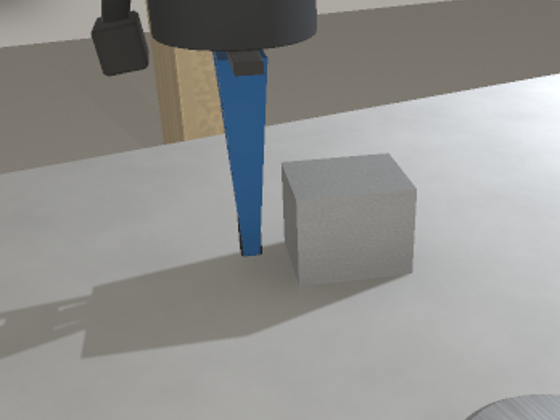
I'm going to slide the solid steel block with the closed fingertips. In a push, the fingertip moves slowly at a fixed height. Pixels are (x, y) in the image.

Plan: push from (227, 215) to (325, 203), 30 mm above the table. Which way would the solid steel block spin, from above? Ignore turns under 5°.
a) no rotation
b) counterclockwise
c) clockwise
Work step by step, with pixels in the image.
In the image, it goes mostly right.
The center of mass is at (346, 217).
The push's line passes above the center of mass.
Pushing right, above the center of mass, turns it clockwise.
Answer: c
